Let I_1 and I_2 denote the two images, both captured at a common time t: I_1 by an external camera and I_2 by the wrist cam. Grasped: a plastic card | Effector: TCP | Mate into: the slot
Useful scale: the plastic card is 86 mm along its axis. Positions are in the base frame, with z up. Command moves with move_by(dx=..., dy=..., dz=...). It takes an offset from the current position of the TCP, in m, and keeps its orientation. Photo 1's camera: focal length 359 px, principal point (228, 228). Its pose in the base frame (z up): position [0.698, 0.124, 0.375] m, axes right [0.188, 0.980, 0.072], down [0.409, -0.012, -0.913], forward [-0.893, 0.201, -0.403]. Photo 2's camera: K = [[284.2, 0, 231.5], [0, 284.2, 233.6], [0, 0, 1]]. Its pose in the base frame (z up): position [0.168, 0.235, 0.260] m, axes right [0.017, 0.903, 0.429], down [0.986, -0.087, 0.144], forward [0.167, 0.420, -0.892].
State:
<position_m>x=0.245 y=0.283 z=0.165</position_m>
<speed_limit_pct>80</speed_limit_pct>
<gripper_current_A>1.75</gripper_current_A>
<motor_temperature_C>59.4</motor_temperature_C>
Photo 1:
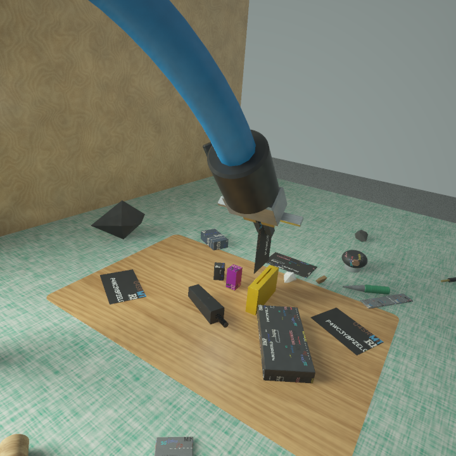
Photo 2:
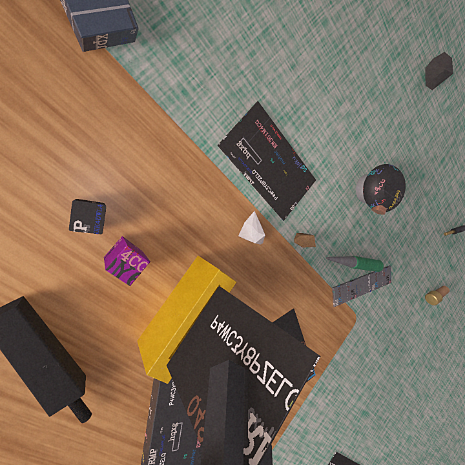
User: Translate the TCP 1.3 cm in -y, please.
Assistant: move_by(dx=0.000, dy=-0.013, dz=0.000)
